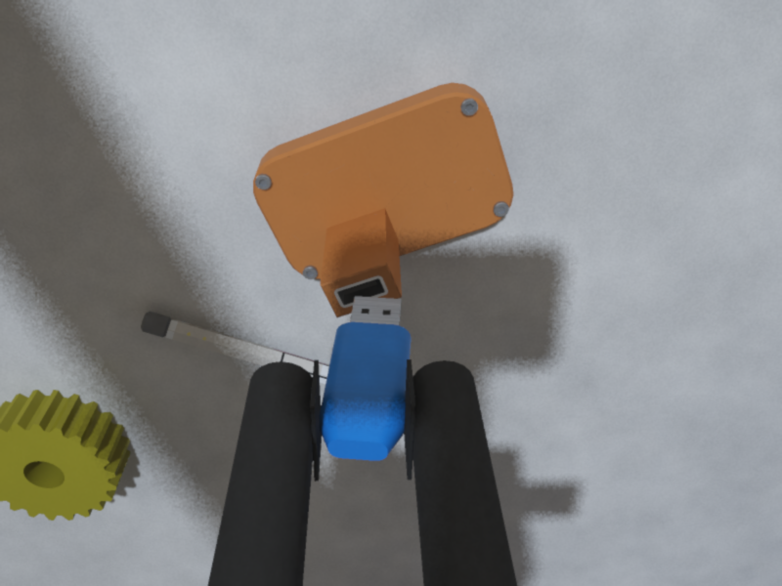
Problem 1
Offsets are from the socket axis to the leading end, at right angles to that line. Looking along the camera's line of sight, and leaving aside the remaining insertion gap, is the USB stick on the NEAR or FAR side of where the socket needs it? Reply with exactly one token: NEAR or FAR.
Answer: NEAR
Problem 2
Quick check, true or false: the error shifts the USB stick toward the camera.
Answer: True
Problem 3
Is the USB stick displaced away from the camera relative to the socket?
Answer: No
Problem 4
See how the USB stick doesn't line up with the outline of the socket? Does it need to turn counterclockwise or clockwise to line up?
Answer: counterclockwise
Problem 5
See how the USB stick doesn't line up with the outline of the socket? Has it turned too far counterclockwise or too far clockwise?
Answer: clockwise
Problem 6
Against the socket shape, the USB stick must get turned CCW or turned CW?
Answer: CCW
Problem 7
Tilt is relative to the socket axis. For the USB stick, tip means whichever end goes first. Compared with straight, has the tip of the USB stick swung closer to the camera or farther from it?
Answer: closer
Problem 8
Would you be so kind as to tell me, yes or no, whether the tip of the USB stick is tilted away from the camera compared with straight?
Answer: No
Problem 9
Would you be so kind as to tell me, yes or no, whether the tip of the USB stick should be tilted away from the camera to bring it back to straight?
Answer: Yes
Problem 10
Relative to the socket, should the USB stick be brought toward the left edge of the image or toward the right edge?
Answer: It should be brought toward the left edge.
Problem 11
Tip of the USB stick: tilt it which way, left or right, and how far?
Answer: 5° to the left
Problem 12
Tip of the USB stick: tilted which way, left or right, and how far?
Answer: 5° to the right
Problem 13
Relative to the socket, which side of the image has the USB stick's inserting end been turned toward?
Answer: Right
